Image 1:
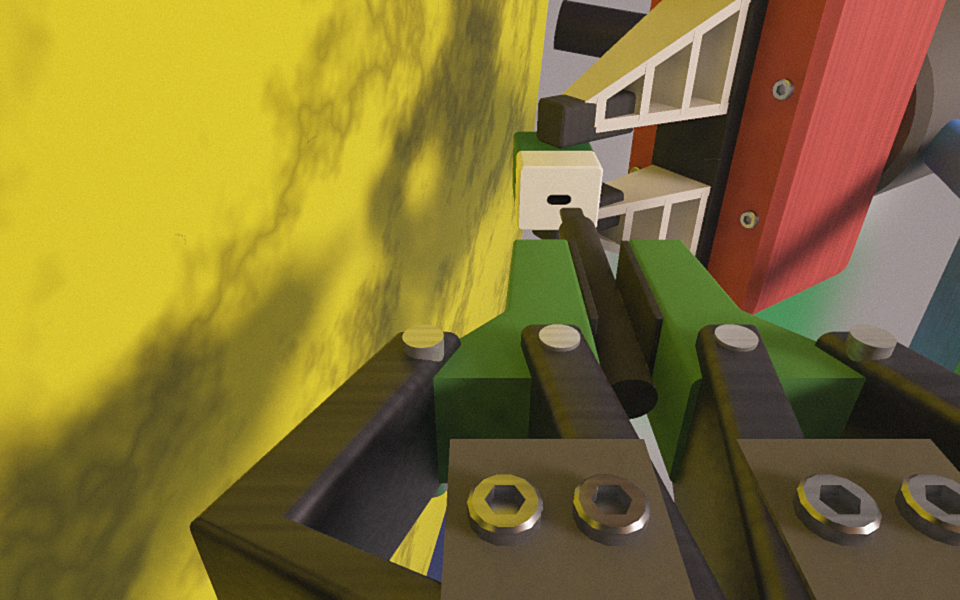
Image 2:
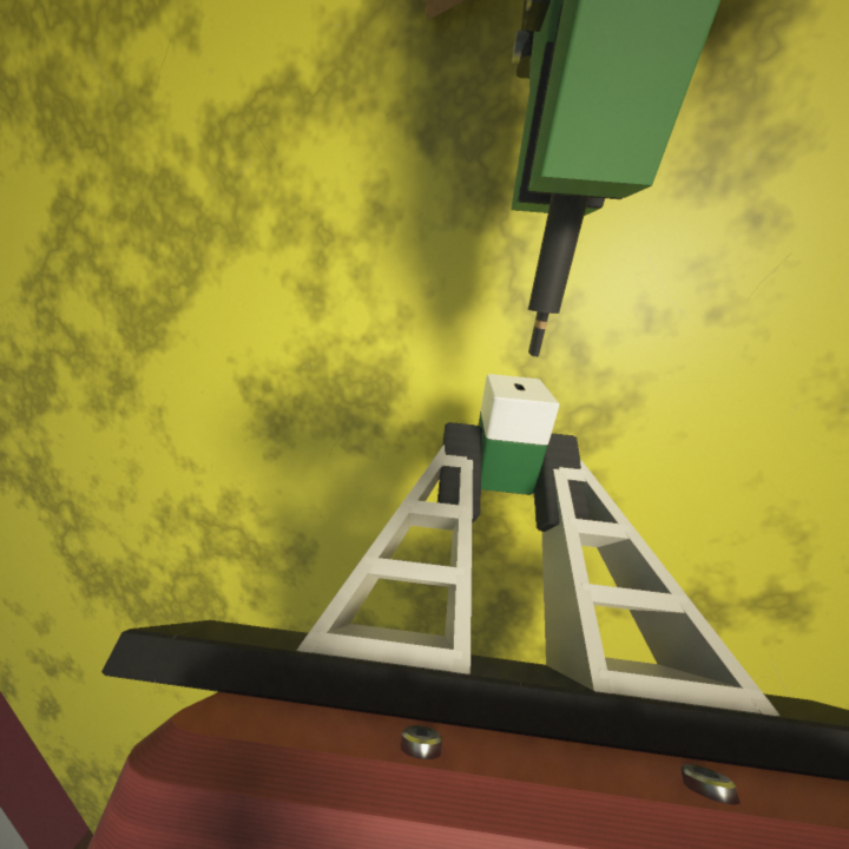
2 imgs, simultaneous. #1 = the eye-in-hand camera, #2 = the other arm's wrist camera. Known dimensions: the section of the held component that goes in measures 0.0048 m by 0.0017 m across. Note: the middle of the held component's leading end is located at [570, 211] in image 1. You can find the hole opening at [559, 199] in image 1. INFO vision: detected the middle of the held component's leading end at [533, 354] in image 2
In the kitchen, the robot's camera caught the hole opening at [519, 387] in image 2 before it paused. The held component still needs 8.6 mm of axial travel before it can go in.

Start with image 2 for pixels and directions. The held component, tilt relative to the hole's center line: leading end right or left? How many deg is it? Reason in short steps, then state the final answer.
Leading end at [533, 354]
20 mm back along its center line: [555, 256]
If it were straight, that would be at [556, 256]
The difference has a component of 0.4 px left
At about 5.24 px/mm, that's 0.4 / 5.24 = 0.1 mm
Its back end leans asin(0.1 / 20) = 0° that way
So: 0 deg
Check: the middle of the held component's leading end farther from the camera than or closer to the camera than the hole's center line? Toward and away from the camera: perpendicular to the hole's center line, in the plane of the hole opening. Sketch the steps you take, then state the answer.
Image 2: leading end at [533, 354], hole at [519, 387]
Image 1: leading end at [570, 211], hole at [559, 199]
Let g be the gap along the axis, d the offset away from image 2's camera, and s the offset to the right in image 2
s ≈ 1.4 mm
In image 2 it looks 7.9 mm out along the axis: 0.95 g + 0.3 d = 7.9
In image 1 it looks 1.7 mm across the axis (right is positive): -0.83 d + 0.56 s = 1.7
Solving: g = 8.7 mm, d = -1.1 mm
So: closer
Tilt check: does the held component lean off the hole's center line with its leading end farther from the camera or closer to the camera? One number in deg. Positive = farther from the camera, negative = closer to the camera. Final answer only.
0
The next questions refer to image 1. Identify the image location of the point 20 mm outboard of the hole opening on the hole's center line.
[570, 240]
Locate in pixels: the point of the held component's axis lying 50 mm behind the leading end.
[616, 360]
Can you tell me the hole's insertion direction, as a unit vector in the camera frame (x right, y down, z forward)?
[0.00, -0.54, 0.84]
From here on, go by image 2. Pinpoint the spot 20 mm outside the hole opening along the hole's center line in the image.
[539, 300]
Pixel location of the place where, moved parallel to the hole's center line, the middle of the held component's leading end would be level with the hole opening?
[525, 389]
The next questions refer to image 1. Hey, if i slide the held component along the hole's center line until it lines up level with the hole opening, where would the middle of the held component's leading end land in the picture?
[565, 195]
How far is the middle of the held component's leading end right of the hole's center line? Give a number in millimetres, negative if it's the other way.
1.7
